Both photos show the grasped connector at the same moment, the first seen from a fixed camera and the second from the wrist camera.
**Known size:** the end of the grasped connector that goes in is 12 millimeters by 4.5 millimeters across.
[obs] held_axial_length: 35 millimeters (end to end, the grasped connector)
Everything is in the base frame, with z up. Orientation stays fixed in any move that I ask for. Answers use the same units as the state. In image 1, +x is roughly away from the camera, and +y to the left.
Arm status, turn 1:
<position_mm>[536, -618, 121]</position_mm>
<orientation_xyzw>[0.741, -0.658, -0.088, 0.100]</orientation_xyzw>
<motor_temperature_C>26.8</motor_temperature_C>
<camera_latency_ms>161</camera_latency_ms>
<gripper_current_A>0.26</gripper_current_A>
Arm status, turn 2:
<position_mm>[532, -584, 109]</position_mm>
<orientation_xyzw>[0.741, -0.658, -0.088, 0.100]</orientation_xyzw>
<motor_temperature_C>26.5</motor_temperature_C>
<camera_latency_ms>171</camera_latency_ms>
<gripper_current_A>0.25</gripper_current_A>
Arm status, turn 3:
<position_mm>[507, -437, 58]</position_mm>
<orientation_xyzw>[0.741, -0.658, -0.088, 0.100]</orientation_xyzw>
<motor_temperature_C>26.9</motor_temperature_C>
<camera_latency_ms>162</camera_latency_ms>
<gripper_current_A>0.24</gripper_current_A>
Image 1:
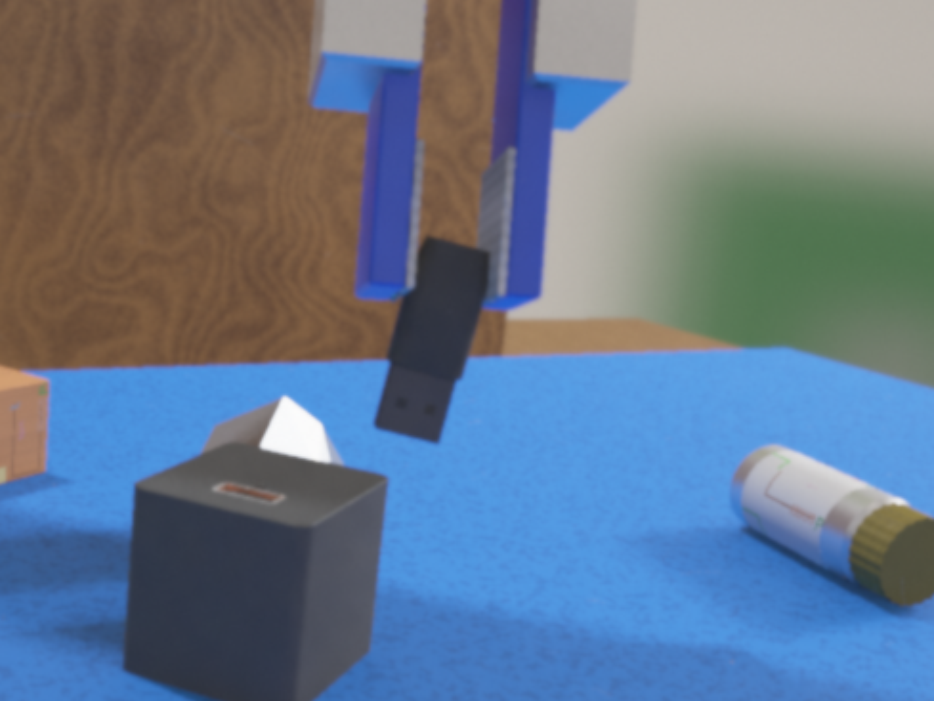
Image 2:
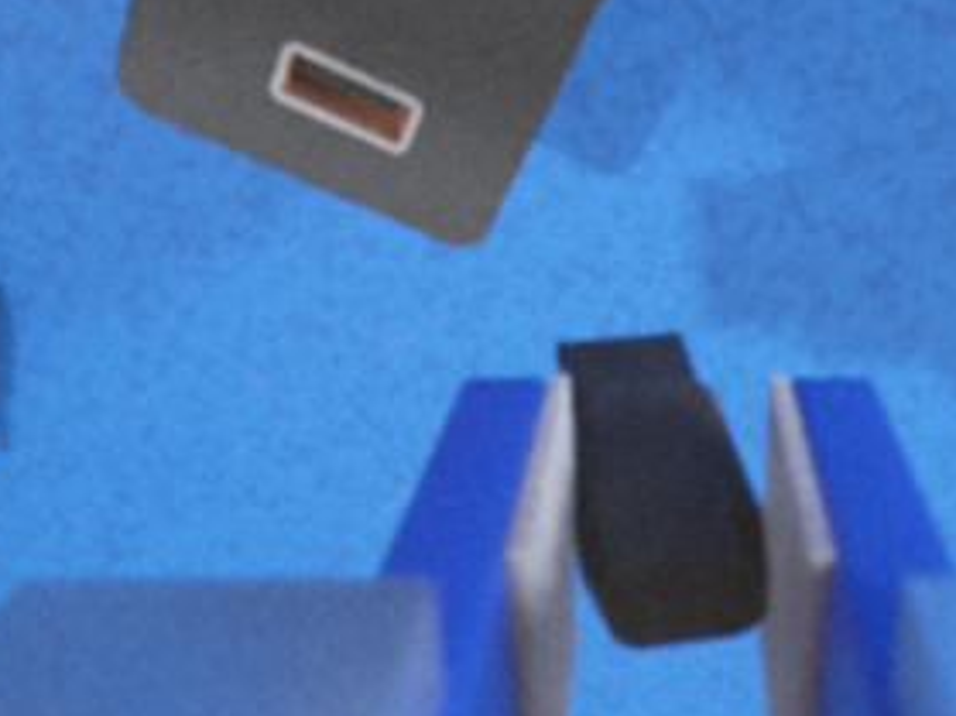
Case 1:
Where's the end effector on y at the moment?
-437
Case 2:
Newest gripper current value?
0.24 A
